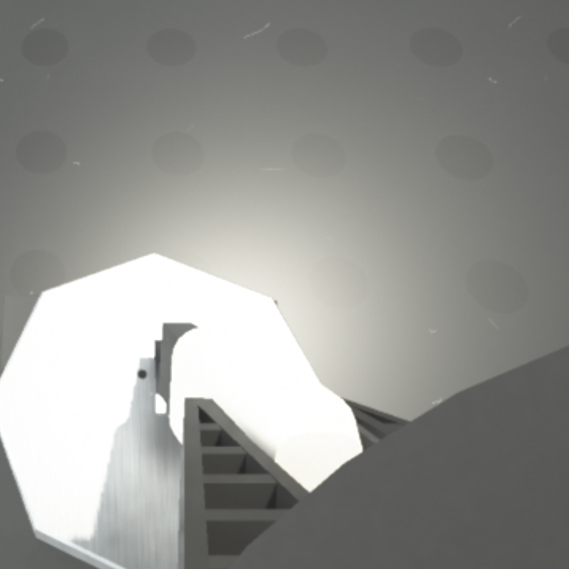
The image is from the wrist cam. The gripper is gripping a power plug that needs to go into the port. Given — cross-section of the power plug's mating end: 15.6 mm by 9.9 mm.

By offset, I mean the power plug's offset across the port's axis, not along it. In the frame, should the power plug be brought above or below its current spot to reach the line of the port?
Below
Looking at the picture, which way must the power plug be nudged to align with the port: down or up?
Down
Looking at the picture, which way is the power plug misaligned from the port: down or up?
Up
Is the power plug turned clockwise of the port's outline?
No.
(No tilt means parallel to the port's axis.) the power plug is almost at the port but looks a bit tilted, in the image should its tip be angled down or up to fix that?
its tip should be angled down.
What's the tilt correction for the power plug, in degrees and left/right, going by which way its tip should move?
3.0° right
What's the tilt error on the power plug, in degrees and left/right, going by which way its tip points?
3.0° left
